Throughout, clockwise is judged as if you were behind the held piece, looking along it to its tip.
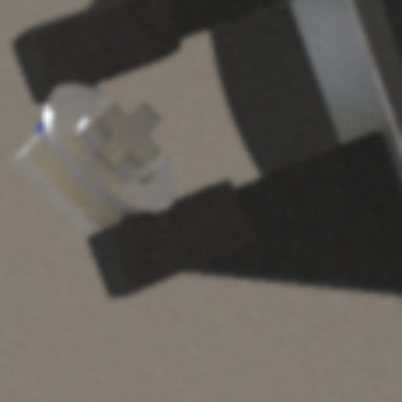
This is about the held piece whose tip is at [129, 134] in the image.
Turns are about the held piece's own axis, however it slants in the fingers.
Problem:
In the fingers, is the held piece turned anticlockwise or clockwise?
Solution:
Clockwise

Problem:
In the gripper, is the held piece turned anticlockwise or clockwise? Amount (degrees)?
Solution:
Clockwise, 24°

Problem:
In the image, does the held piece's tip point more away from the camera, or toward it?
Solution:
Toward
